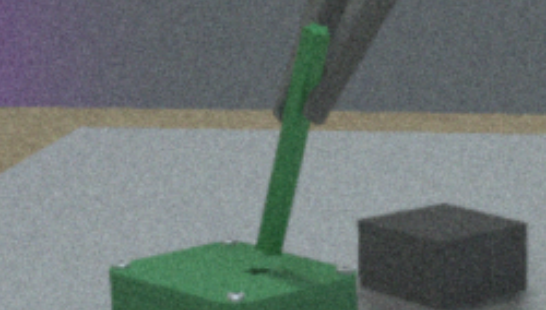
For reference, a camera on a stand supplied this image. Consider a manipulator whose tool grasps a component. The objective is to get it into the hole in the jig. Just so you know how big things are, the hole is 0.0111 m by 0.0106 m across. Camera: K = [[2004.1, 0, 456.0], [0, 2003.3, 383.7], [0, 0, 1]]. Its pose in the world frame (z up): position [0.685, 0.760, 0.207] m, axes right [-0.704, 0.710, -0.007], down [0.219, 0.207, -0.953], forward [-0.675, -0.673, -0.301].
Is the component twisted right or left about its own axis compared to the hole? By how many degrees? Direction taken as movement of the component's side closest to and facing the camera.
Unclear from this view: somewhere between 21.0° left and 17.0° right. A closer look or another angle would help.
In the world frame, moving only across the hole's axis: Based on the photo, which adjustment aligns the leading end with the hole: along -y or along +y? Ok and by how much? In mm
2 mm -y
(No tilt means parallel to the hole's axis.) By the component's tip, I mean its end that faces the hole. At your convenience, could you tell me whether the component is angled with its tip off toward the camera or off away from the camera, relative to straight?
Away
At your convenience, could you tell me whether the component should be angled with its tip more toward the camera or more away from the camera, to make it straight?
Toward
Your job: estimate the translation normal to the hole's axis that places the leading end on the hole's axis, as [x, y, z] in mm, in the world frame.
[3.1, -2.5, 0.0]
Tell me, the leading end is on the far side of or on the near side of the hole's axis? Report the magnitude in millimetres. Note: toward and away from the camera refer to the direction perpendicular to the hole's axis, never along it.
Can't tell exactly from this view: probably between 5 mm to the near side and 8 mm to the far side. A closer look or another angle would help.
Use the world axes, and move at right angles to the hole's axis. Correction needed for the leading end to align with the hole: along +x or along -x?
+x
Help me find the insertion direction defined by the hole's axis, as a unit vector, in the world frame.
[0.00, 0.00, -1.00]
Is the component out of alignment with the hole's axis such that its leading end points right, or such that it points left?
left
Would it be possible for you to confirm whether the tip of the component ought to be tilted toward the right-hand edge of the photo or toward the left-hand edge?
It ought to be tilted toward the right-hand edge.
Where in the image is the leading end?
[268, 251]
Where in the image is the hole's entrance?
[257, 271]
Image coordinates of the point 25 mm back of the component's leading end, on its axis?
[283, 184]
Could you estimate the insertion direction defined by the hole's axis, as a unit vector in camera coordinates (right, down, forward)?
[0.01, 0.95, 0.30]
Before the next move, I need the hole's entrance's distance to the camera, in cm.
66.0 cm
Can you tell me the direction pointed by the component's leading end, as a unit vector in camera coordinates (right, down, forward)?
[-0.24, 0.81, 0.53]
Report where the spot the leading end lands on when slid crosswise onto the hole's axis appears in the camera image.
[256, 251]
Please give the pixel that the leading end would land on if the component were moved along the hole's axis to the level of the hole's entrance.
[269, 270]
